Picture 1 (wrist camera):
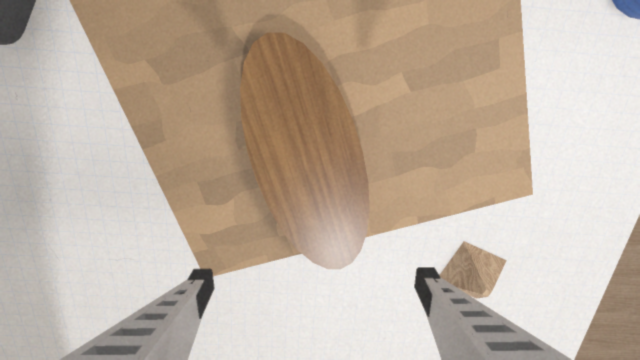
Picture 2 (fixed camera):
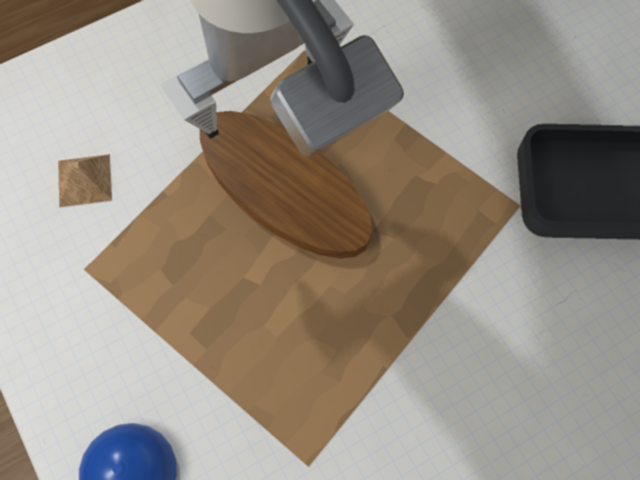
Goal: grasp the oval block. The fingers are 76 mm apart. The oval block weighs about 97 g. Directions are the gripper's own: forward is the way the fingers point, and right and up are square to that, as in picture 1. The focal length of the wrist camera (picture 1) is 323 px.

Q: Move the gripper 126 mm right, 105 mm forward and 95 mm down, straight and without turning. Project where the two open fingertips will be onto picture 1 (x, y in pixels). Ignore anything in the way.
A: [425, 294] and [520, 293]

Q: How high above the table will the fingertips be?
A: 18 mm

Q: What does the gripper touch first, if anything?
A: Nothing

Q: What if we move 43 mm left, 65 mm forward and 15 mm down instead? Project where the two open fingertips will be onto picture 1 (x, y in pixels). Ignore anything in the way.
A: [175, 230] and [306, 230]

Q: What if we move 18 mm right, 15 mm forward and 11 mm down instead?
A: [267, 278] and [441, 277]

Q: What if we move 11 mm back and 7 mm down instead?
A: [206, 315] and [421, 313]

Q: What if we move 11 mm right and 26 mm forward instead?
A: [254, 243] and [421, 242]
